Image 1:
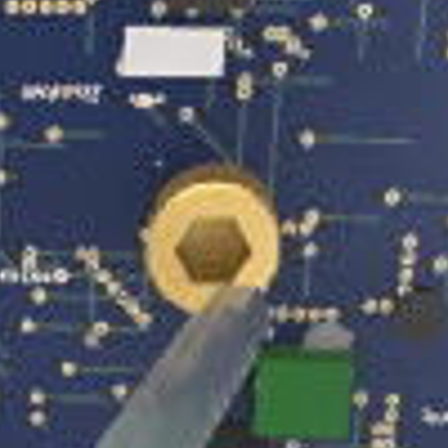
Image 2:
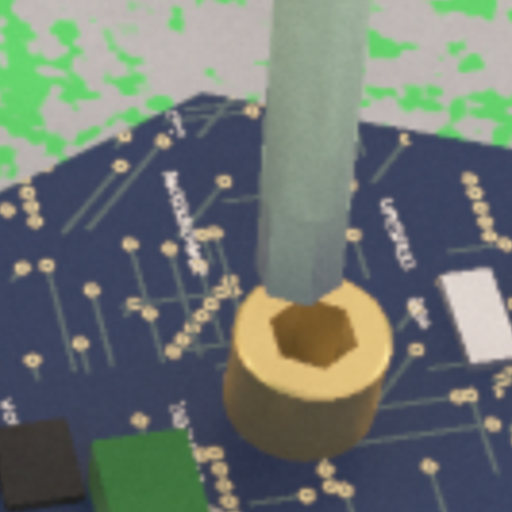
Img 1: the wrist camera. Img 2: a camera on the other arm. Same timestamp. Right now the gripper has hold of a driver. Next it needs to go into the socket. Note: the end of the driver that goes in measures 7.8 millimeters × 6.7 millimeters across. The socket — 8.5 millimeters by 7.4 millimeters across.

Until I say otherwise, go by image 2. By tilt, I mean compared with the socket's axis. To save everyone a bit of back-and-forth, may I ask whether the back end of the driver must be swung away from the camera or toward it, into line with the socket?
Toward

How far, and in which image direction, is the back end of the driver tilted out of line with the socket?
4.8° to the left

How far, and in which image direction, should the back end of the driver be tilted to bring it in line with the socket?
4.8° to the right

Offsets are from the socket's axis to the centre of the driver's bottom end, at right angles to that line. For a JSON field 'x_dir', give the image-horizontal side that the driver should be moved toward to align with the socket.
right

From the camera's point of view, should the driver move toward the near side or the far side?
Toward the far side.

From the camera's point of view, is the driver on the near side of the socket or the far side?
The near side.
